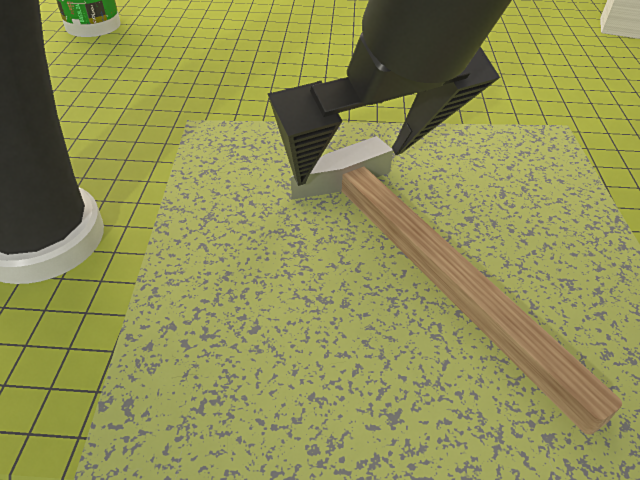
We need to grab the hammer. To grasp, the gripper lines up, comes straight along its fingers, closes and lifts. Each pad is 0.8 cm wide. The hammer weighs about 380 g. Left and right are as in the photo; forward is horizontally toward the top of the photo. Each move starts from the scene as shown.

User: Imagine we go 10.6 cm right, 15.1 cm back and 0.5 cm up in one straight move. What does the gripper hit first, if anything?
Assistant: Nothing

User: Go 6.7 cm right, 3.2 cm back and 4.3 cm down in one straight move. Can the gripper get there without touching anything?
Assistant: No.

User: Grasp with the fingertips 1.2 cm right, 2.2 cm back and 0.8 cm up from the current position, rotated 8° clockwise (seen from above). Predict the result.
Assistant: The fingers miss it, and close on air.
